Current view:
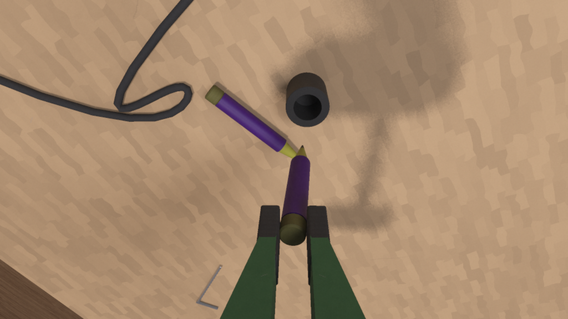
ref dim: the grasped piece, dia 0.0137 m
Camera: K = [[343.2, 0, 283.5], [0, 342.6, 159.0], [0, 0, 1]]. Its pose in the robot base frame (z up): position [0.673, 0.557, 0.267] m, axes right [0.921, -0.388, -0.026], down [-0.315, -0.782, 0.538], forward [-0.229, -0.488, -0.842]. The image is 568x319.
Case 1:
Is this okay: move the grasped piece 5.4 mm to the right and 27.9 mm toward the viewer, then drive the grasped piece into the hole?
Not yet. Swing the grasped piece's rear end 4° to the right and 6° away from the viewer, pivoting on its leading end. Then make that move, and push it straight in.

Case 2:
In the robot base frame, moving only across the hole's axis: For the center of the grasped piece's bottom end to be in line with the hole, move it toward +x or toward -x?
+x

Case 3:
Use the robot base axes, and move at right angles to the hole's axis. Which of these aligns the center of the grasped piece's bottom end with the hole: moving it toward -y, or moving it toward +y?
+y

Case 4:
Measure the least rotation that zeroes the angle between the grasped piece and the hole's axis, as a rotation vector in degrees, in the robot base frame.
[6, 2, 0]

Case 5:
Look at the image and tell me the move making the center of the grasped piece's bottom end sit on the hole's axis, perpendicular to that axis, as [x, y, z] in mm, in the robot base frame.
[13.8, 24.8, 0.0]

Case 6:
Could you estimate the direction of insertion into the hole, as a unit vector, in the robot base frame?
[0.00, 0.00, -1.00]

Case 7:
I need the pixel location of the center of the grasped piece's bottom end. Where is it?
(302, 145)

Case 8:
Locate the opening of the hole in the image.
(307, 107)

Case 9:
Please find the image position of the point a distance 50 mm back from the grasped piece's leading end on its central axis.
(298, 178)

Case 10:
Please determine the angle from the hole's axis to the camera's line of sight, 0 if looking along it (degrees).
24°

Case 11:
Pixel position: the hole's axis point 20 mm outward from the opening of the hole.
(308, 119)

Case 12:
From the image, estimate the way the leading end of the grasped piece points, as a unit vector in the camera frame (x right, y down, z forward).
[0.10, -0.46, 0.89]

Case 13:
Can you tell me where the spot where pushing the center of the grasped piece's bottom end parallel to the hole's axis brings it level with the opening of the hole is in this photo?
(302, 140)
